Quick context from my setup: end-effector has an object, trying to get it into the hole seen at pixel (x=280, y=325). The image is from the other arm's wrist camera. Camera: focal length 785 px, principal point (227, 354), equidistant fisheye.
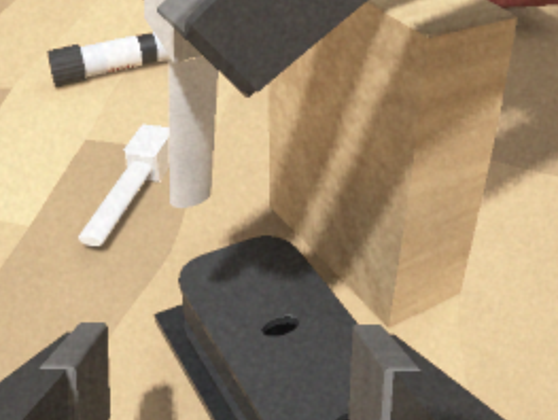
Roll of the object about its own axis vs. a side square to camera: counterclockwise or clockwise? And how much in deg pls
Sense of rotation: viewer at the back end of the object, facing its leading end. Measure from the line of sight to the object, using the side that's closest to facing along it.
24.6 deg counterclockwise
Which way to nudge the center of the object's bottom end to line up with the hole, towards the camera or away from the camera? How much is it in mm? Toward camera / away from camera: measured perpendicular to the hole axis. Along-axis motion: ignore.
6.7 mm away
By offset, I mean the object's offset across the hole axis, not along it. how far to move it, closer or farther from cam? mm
farther, 6.7 mm
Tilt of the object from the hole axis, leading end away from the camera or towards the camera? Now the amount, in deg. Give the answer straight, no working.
12.7 deg away
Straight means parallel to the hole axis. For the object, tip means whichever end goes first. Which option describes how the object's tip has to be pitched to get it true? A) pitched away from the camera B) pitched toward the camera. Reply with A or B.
B
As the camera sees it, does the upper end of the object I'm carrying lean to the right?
Yes
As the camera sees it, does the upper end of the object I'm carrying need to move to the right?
No
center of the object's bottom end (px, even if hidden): (190, 198)
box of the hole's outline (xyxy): [262, 315, 298, 336]
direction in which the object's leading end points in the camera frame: [-0.05, 0.47, 0.88]
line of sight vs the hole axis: 43.0 deg
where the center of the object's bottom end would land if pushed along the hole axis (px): (204, 349)
